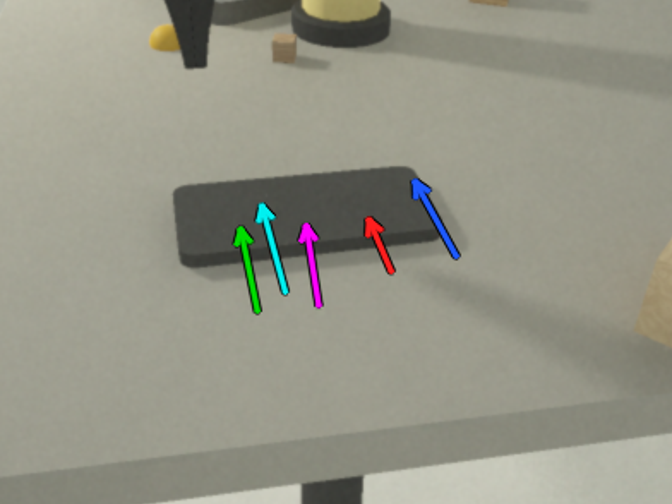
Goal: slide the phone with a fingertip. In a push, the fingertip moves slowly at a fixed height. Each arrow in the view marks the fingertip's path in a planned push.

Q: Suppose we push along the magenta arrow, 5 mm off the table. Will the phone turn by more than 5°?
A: No.
